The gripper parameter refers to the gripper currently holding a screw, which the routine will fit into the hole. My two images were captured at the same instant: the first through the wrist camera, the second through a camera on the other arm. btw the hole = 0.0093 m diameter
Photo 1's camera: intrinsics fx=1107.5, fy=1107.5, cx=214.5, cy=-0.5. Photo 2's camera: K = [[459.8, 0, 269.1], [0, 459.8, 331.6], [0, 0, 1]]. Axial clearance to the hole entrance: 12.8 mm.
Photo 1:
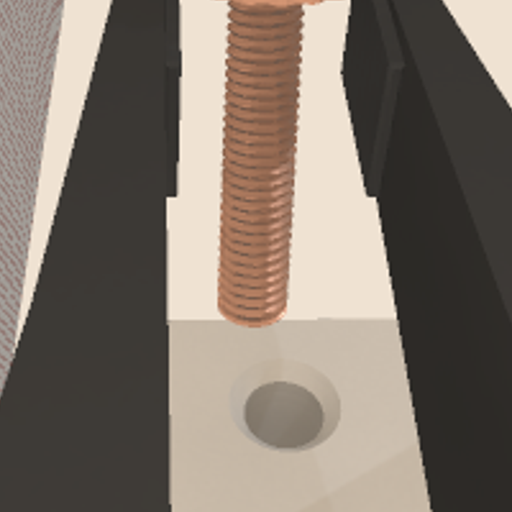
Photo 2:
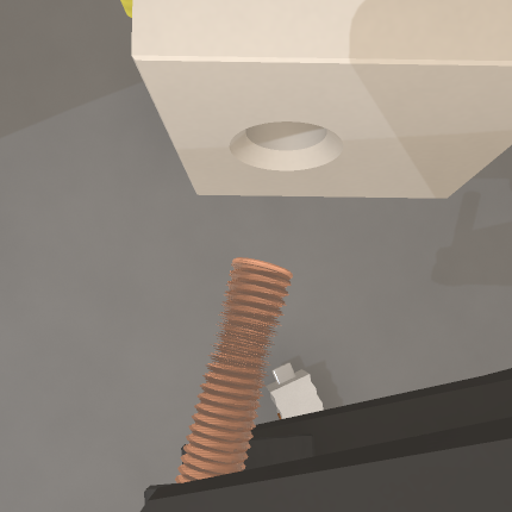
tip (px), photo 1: (252, 308)
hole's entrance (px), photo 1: (284, 403)
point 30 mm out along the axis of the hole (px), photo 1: (305, 206)
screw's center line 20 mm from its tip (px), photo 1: (259, 144)
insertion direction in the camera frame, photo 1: [-0.04, 0.86, 0.52]
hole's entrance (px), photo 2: (286, 149)
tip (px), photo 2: (263, 266)
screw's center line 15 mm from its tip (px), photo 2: (233, 384)
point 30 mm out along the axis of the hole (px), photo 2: (282, 411)
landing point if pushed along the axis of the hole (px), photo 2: (264, 163)
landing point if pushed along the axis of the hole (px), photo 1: (246, 386)
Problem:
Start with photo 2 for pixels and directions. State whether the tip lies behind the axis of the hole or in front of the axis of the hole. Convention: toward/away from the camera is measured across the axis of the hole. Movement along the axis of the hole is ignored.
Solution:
behind
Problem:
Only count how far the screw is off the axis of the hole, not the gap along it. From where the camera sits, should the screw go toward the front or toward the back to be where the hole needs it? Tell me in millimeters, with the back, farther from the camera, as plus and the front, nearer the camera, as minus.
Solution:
-4 mm
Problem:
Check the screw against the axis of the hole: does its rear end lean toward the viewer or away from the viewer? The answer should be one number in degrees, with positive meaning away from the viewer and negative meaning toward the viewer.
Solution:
0
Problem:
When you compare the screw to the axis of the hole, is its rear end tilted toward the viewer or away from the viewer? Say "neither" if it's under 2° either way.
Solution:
neither
